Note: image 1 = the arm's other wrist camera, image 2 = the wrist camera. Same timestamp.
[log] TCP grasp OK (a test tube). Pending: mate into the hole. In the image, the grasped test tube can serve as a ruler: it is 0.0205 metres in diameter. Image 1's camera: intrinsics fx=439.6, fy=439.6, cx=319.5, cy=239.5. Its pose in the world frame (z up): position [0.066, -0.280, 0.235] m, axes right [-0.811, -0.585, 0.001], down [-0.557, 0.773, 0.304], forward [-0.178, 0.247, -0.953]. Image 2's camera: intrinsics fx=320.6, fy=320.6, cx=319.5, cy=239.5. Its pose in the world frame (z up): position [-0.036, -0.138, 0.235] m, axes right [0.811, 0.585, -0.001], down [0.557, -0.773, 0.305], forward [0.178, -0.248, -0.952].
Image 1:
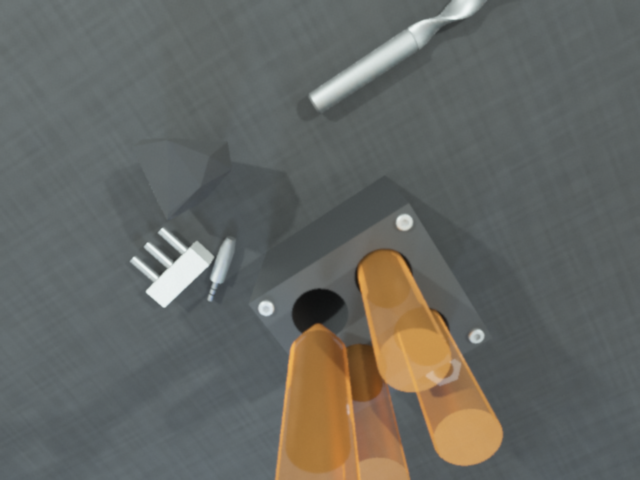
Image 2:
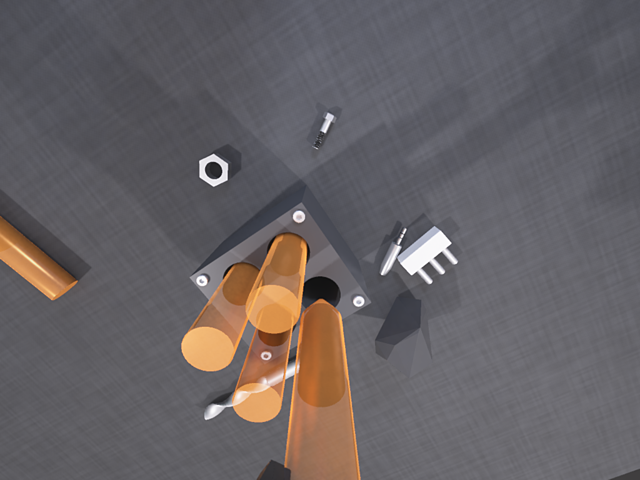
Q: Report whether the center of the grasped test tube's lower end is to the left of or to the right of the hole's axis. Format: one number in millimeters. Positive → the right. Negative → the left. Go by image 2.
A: 0.6
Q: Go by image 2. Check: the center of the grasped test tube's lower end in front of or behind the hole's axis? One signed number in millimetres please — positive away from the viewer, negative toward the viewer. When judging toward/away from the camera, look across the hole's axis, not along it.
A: -1.1
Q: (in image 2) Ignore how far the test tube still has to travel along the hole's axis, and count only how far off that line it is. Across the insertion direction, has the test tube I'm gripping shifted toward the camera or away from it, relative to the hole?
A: It has shifted toward the camera.
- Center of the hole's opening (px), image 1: (319, 314)
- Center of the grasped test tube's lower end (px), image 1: (318, 329)
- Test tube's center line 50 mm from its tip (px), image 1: (318, 414)
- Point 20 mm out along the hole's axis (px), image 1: (320, 338)
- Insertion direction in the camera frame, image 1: [0.00, -0.30, 0.95]
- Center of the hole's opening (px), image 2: (320, 295)
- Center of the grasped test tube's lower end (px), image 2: (321, 303)
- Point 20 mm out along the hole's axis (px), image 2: (319, 313)
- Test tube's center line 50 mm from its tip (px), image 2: (321, 364)
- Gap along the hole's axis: 11.2 mm
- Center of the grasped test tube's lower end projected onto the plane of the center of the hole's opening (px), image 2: (321, 293)
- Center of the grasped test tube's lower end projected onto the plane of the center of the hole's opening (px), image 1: (318, 316)
